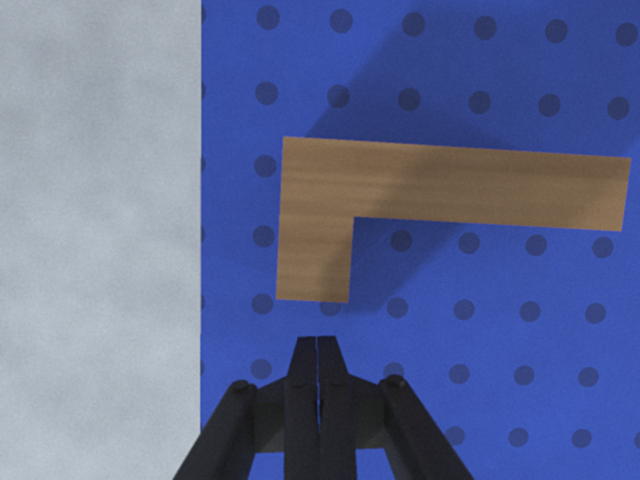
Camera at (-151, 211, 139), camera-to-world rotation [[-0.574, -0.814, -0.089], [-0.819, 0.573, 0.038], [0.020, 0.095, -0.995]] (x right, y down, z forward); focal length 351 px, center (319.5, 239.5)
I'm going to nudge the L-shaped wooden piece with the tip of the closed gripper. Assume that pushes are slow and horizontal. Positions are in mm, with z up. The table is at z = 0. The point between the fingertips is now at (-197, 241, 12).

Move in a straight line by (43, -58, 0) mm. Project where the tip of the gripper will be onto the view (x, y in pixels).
(380, 167)

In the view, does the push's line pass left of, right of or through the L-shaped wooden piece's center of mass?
Left of it

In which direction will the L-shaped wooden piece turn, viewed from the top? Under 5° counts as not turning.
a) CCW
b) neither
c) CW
c
